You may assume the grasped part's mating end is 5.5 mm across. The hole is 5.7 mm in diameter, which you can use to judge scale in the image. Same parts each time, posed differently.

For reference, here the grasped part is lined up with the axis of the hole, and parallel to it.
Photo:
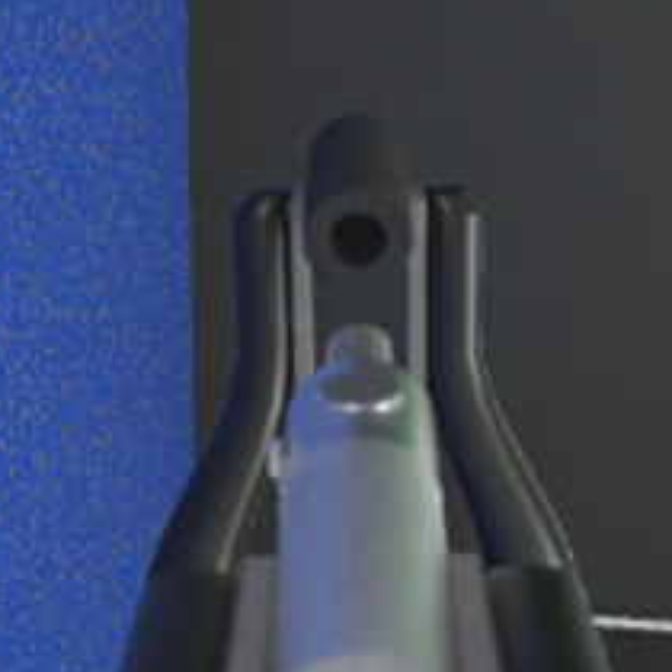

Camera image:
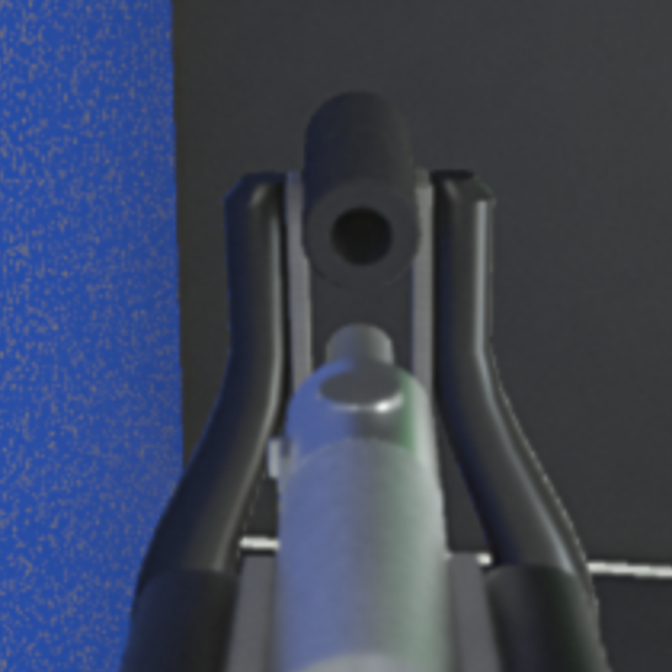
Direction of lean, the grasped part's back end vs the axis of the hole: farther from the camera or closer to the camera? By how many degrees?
closer, 3°
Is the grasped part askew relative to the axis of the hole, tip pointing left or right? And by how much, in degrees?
right, 1°
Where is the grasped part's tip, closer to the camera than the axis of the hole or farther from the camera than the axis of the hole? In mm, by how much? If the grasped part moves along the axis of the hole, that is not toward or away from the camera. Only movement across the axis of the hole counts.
farther, 3.3 mm
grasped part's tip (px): [359, 353]
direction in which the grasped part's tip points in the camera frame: [-0.01, -0.48, 0.88]

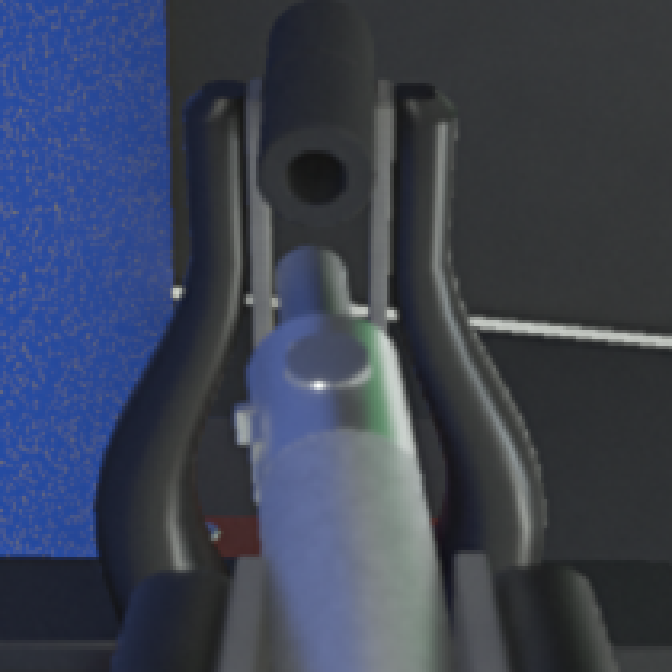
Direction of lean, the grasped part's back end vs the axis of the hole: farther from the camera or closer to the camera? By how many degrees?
0°
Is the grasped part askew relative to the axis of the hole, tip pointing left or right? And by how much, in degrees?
left, 6°
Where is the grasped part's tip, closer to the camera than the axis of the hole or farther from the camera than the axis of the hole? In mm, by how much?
closer, 3.4 mm
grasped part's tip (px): [309, 274]
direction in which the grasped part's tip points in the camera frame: [-0.11, -0.66, 0.74]

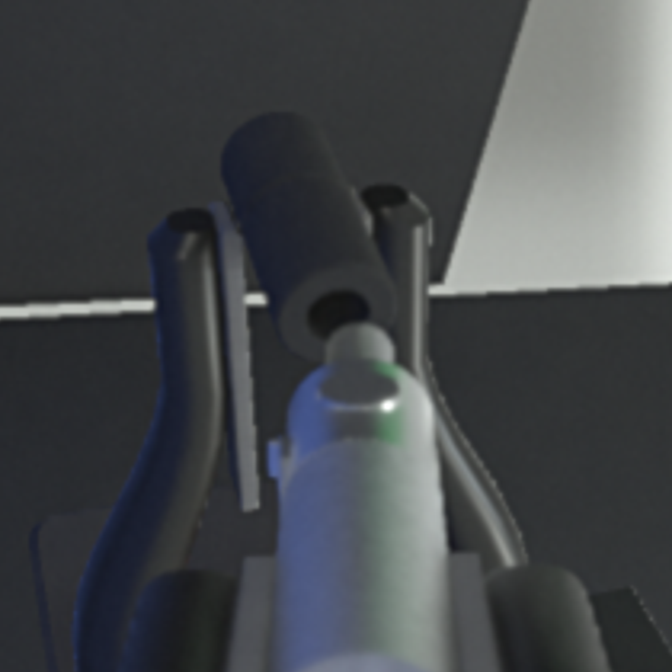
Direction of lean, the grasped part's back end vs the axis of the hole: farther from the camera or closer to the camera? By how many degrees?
closer, 19°
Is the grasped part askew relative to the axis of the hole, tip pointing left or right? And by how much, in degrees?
right, 9°
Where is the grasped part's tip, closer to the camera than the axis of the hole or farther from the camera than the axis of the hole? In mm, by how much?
closer, 1.8 mm
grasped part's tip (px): [359, 353]
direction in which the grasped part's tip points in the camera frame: [-0.01, -0.48, 0.88]
